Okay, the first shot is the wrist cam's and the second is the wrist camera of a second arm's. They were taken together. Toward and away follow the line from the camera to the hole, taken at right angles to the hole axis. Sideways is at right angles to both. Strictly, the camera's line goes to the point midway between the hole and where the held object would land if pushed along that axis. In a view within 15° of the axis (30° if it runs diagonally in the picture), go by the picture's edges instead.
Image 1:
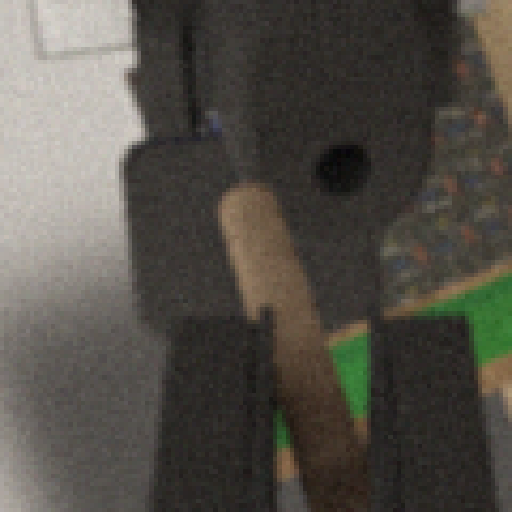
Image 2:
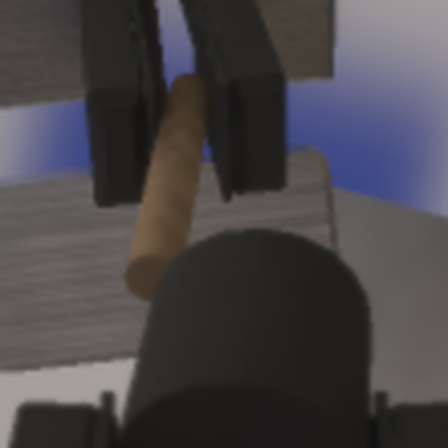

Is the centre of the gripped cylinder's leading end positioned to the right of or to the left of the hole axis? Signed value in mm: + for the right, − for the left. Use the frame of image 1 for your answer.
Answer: -8.1
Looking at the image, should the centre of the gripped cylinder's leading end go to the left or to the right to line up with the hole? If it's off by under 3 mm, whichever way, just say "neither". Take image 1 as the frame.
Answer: right
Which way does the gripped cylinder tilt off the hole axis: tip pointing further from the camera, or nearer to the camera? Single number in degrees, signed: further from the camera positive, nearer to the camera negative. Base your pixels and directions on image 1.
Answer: -1.6
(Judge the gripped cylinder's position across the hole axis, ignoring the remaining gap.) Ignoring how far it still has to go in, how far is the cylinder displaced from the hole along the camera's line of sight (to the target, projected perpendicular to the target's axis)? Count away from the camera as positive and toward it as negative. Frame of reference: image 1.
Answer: -3.9 mm
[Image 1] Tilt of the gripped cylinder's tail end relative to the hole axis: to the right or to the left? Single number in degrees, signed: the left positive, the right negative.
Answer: 2.2
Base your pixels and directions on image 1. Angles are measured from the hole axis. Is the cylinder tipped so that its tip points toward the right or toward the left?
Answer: Its tip points toward the right.
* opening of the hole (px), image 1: [344, 170]
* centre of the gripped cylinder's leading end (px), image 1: [248, 208]
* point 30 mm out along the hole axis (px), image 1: [465, 392]
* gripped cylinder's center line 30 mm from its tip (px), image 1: [337, 477]
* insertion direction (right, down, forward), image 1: [-0.23, -0.49, 0.84]
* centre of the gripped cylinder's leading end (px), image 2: [152, 279]
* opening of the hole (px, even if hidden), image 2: [263, 312]
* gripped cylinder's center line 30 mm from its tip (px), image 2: [189, 100]
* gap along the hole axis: 5.3 mm
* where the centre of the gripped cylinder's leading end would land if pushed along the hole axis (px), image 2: [142, 317]
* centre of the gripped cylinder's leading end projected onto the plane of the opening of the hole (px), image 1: [235, 176]
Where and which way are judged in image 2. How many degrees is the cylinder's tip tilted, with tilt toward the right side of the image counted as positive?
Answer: 2.0°
